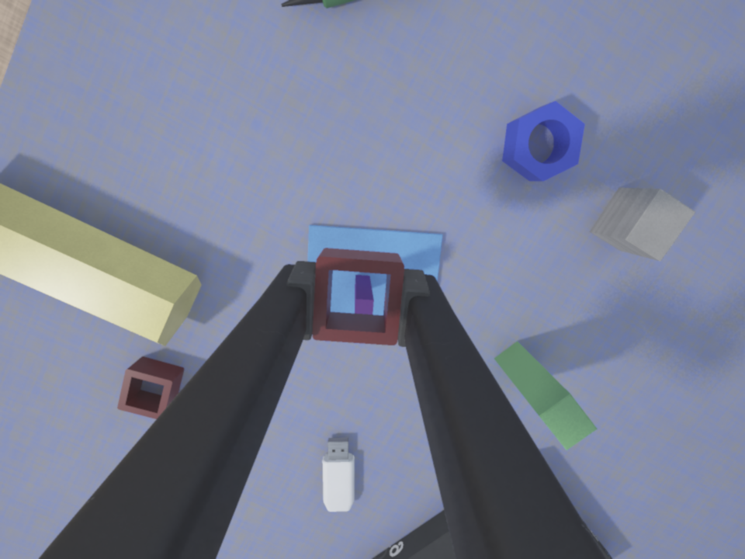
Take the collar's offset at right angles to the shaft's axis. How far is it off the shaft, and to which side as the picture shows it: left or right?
3 mm to the left
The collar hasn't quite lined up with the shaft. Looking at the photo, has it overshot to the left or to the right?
It has overshot to the left.
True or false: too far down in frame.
False
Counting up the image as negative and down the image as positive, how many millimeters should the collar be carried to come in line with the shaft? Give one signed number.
+20 mm
